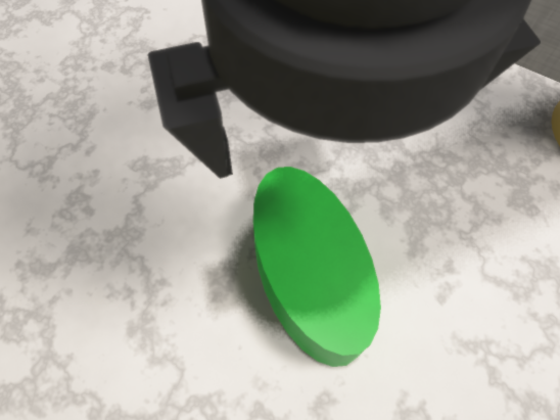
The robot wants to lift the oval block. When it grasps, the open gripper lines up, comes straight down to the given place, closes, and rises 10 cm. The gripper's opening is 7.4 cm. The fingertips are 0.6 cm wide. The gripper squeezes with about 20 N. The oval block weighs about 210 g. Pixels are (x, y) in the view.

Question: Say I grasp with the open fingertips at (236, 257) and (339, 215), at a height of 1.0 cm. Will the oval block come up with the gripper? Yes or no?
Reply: Yes
